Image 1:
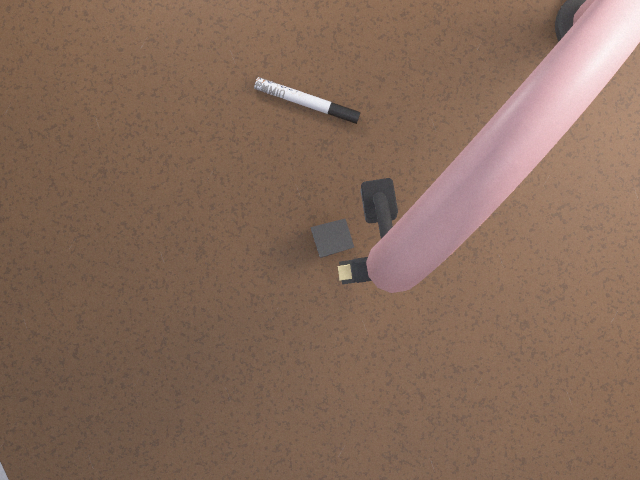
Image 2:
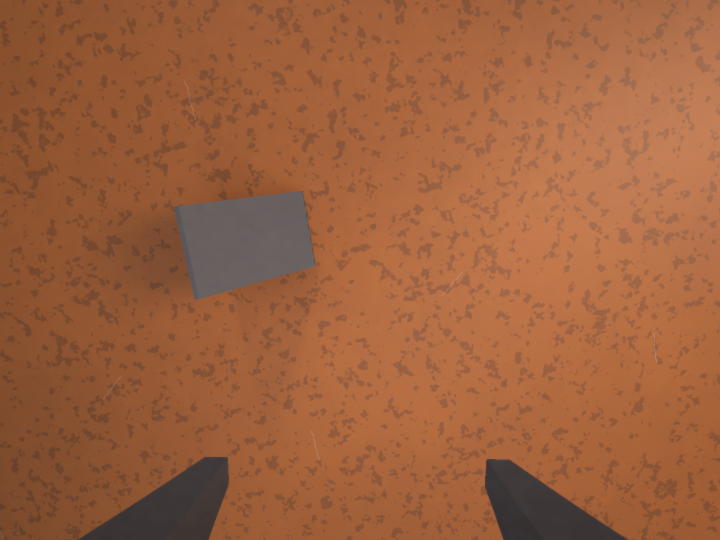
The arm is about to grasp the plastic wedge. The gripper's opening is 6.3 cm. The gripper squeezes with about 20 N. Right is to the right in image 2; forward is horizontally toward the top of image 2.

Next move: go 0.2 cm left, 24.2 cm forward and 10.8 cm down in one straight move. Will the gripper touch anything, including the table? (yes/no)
no
